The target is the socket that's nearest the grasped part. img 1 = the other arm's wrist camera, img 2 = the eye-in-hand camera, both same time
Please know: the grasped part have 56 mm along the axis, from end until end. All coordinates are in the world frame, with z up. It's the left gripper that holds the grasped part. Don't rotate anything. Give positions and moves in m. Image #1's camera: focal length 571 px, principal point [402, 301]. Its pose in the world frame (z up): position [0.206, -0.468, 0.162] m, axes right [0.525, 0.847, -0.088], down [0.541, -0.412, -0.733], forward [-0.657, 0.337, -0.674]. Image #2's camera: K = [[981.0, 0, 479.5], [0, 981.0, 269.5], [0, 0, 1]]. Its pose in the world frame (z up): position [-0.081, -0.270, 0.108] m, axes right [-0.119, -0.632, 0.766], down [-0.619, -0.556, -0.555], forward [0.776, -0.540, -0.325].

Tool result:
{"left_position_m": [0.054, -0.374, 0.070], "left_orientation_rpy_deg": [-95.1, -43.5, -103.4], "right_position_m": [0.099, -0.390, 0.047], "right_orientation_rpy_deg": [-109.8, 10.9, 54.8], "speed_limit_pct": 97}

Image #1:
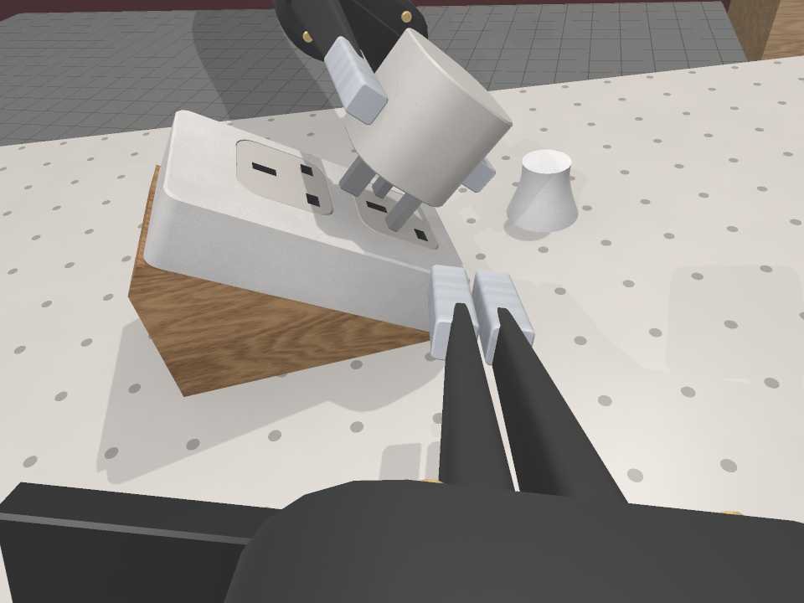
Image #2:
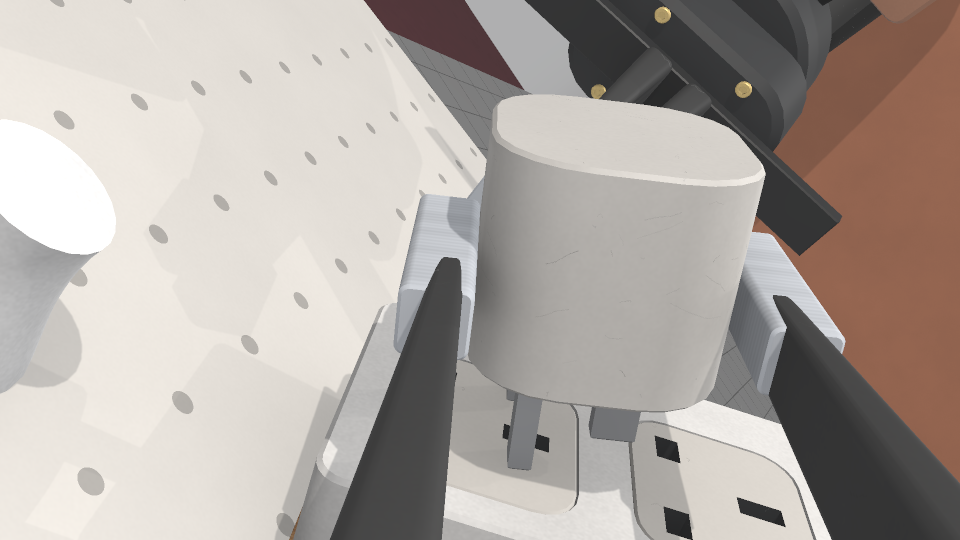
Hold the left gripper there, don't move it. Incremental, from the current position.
[0.000, 0.000, 0.000]
